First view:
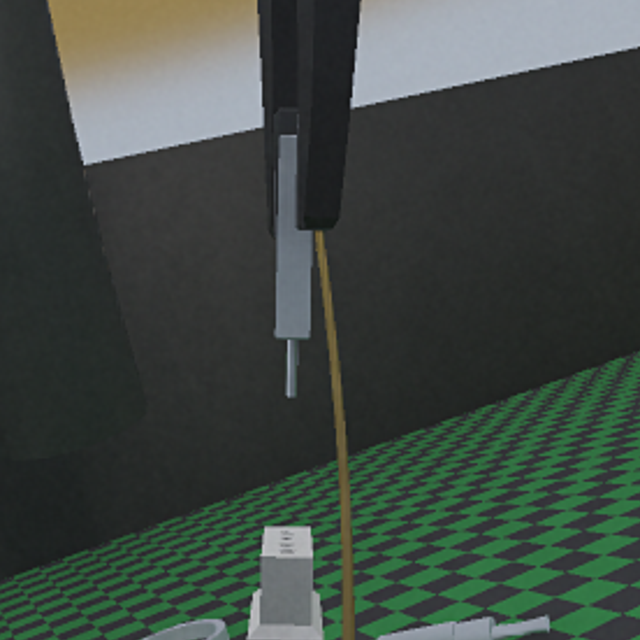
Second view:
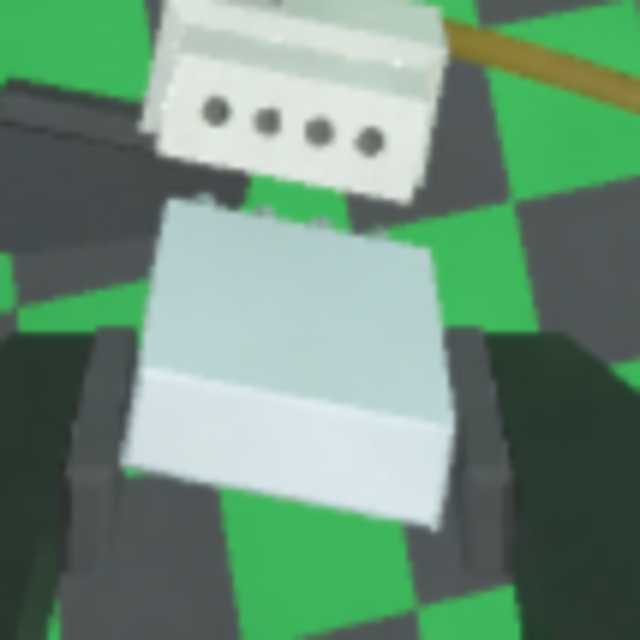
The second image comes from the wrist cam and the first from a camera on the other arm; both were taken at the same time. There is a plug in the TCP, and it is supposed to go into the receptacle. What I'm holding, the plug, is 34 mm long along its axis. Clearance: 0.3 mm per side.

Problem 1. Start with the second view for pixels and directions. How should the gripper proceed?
It's lined up and straight, so guide it straight in.

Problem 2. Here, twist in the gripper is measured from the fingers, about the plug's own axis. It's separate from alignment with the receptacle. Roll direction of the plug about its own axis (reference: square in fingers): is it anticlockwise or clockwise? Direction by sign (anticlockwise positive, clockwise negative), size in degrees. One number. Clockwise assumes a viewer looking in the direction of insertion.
-11
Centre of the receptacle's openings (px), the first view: (287, 541)
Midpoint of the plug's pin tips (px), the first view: (291, 392)
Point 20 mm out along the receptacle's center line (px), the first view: (290, 391)
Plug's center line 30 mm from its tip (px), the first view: (295, 172)
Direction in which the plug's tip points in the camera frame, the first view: [-0.02, 1.00, -0.06]
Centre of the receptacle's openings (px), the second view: (293, 127)
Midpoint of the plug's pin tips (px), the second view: (291, 222)
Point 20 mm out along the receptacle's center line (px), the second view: (292, 220)
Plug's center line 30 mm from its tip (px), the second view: (289, 416)
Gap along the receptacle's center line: 20 mm
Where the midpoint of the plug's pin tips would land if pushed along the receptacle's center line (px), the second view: (292, 130)
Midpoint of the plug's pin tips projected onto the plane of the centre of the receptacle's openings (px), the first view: (288, 541)

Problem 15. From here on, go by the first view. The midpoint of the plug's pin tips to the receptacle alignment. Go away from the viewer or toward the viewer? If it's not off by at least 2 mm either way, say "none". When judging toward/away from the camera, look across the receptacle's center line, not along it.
none
